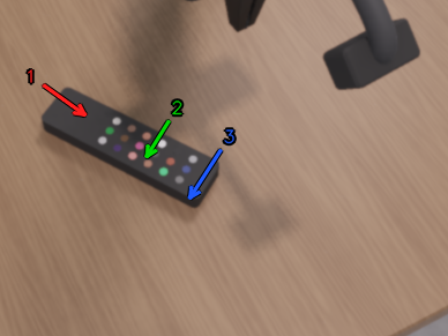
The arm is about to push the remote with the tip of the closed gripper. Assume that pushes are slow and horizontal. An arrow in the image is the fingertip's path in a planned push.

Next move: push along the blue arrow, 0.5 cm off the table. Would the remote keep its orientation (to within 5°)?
No.
